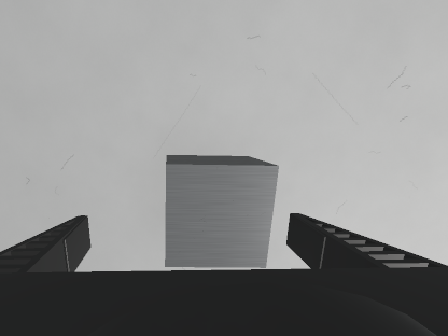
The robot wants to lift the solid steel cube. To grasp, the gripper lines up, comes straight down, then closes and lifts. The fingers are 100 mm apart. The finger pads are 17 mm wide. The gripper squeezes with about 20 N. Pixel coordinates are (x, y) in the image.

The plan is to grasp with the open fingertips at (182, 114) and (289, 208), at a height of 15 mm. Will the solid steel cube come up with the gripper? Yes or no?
No
